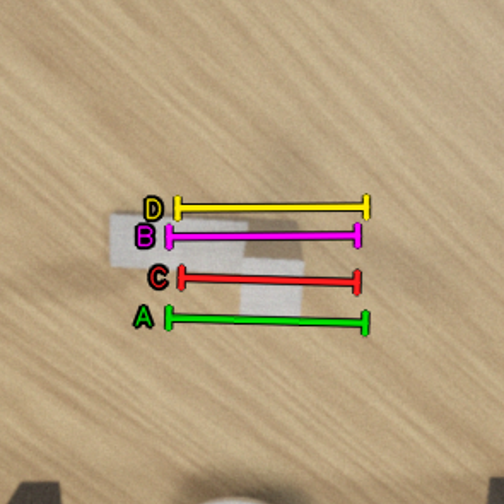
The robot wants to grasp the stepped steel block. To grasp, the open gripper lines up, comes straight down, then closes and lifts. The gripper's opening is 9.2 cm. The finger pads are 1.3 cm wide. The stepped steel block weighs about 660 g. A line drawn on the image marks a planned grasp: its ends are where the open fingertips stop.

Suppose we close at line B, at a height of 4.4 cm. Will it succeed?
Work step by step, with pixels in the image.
Open fingertips: (169, 236) and (357, 235)
Way in: clear.
The fingers overlap it by 2.8 cm from their tips.
Width at the pads: 2.6 cm
Once gripped, the pads press on it head-on.
Weight: about 660 g
Center of mass: (241, 256), 2.1 cm horizontally from the middle of where it's gripped
The pads can hold that.
Answer: Yes
